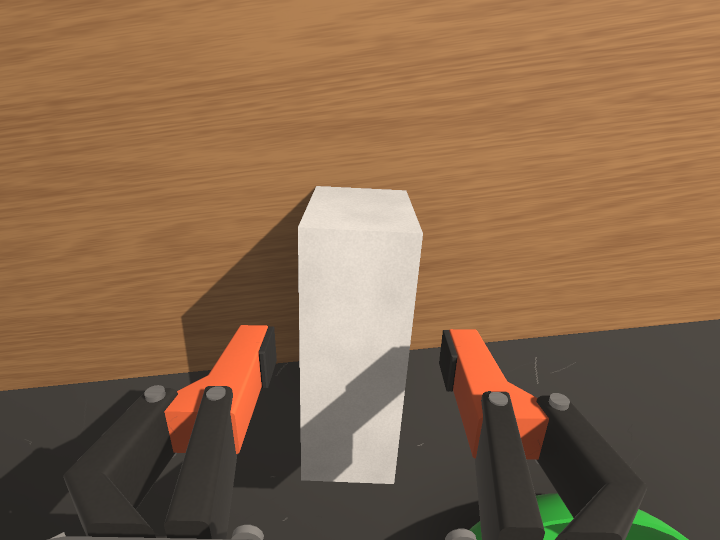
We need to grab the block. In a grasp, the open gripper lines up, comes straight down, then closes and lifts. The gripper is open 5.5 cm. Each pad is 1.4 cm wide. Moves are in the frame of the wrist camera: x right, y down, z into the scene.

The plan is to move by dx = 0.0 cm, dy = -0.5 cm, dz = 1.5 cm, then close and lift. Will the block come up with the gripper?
Yes

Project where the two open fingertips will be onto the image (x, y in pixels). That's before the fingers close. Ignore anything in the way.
(282, 321) and (431, 324)
